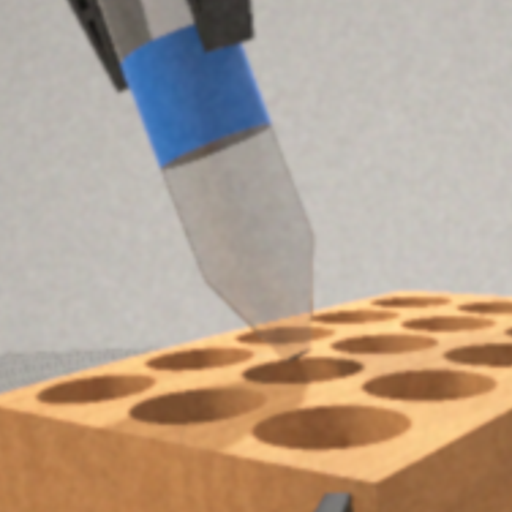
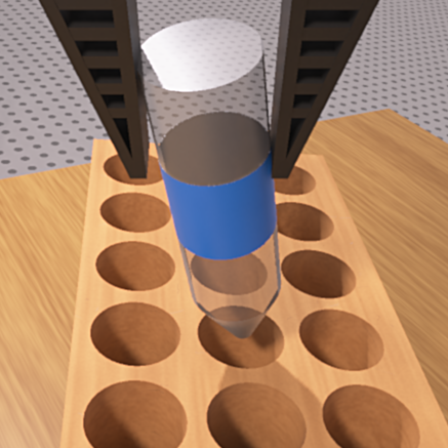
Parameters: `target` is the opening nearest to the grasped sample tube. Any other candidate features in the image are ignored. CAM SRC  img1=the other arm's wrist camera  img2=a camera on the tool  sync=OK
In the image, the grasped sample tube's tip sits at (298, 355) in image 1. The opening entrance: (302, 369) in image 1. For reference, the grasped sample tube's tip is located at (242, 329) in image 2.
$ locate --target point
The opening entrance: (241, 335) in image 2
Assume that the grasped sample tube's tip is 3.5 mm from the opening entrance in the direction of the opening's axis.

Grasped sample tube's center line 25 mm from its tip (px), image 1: (257, 252)
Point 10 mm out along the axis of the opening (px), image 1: (300, 326)
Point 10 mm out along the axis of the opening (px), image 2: (246, 312)
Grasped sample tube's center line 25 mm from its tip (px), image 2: (235, 281)
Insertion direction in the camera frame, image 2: [-0.13, 0.81, 0.57]
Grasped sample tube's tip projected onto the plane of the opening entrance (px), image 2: (240, 337)
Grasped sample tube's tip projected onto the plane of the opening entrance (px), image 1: (299, 370)

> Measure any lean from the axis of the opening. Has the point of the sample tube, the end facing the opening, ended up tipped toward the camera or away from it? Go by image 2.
Away from it

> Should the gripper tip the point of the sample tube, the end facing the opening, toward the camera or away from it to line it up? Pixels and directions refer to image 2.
Toward the camera

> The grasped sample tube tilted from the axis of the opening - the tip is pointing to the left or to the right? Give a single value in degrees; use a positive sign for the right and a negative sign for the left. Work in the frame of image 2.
+12

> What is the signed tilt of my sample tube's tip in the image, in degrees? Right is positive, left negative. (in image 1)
19°
